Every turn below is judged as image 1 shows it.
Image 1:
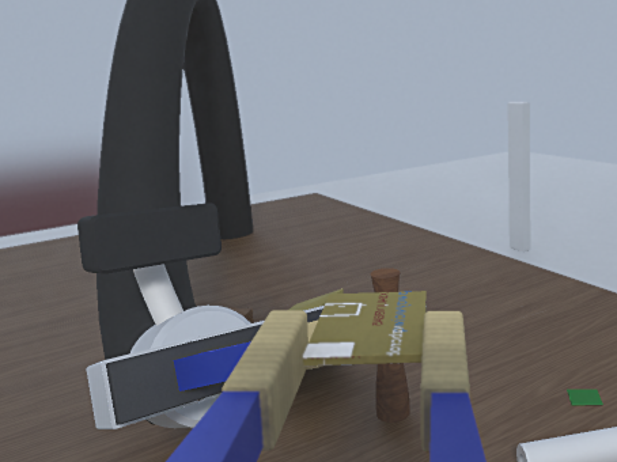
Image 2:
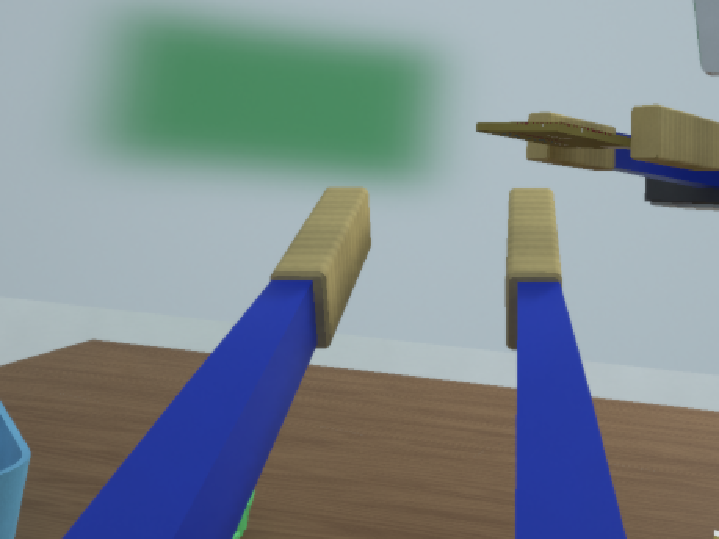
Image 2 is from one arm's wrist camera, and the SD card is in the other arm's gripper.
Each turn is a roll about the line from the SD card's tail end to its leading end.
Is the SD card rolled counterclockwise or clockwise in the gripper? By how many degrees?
counterclockwise, 2.0 degrees
